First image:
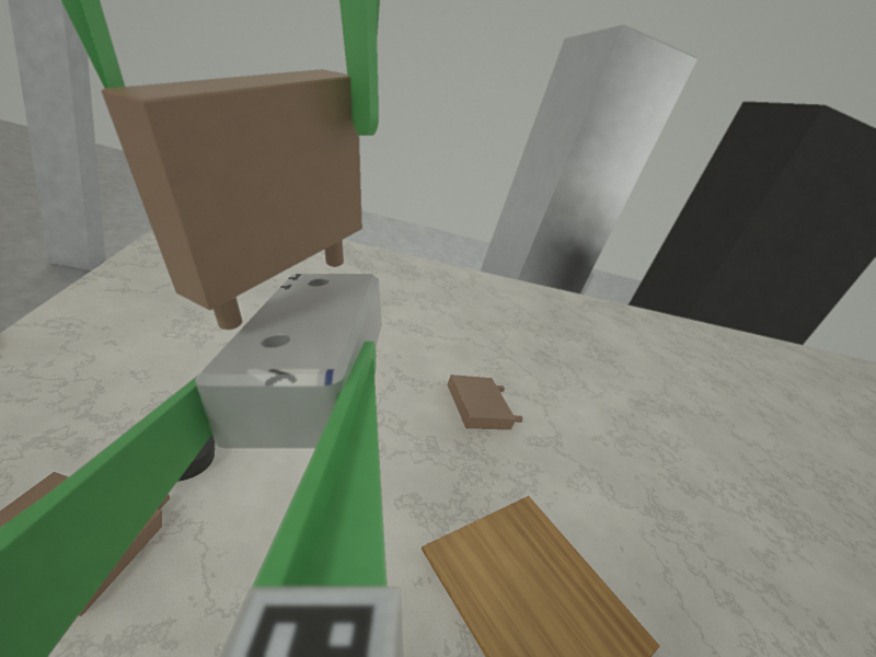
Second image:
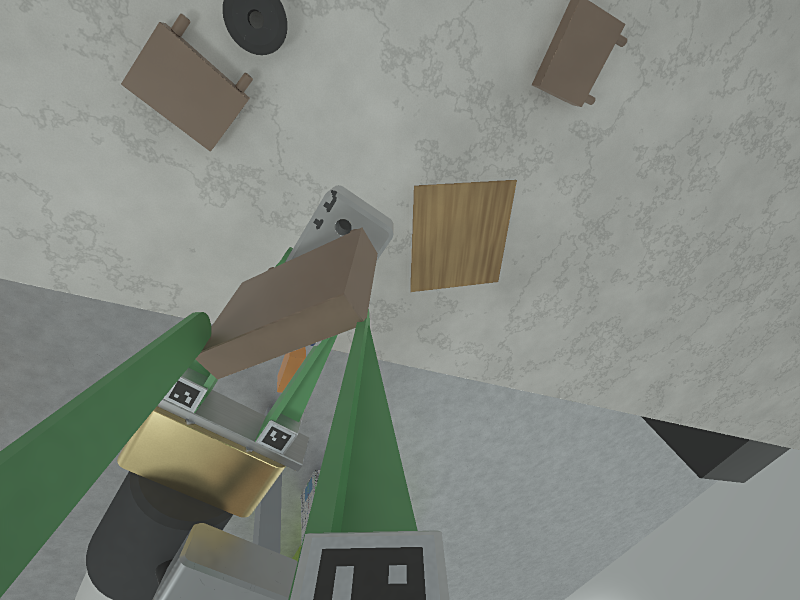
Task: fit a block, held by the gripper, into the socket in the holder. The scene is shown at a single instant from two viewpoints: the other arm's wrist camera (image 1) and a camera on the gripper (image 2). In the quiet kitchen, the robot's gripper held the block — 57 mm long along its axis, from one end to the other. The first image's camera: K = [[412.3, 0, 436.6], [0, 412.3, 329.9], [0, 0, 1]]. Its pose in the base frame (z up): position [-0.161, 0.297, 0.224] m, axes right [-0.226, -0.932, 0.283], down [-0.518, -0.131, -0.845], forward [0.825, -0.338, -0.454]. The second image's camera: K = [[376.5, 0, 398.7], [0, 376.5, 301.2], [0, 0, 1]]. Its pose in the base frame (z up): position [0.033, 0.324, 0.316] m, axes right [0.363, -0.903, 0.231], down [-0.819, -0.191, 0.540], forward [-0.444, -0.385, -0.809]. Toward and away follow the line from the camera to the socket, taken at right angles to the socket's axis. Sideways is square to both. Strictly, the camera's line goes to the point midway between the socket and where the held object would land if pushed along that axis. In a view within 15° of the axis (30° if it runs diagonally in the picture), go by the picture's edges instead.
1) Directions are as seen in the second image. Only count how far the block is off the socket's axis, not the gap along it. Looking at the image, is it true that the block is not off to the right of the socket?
Yes
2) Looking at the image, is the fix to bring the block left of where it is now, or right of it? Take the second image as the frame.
The fix is to bring it right.
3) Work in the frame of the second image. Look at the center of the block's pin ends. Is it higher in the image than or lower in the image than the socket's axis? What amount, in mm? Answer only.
Higher, 7 mm
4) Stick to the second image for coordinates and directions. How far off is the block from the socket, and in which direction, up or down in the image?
7 mm up
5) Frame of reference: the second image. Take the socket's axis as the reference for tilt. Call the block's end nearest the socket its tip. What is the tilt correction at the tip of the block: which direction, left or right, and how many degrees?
Left, 2°
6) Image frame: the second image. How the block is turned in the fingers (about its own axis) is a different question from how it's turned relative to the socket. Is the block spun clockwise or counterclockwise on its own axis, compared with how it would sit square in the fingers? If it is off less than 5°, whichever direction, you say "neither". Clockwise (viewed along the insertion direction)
Counterclockwise
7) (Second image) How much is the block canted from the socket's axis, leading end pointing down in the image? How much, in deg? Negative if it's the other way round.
-12
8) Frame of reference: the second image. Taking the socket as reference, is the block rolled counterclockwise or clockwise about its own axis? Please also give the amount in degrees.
Clockwise, 29°
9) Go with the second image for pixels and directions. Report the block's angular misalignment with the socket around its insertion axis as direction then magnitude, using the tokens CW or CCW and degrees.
CW 29
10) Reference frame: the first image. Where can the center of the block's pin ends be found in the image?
(289, 290)
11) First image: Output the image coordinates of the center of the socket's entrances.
(300, 307)
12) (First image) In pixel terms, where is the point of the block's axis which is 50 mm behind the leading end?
(259, 115)
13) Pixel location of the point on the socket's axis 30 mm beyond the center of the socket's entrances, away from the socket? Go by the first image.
(283, 207)
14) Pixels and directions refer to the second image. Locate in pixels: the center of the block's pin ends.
(314, 254)
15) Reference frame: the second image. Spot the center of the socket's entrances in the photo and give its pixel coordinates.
(318, 266)
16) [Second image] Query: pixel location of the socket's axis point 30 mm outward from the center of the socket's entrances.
(304, 291)
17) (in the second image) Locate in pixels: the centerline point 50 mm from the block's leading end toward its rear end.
(281, 326)
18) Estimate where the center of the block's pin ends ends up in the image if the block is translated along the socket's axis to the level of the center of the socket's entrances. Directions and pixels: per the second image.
(315, 252)
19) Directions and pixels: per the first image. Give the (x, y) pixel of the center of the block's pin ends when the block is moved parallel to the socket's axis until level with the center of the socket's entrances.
(290, 300)
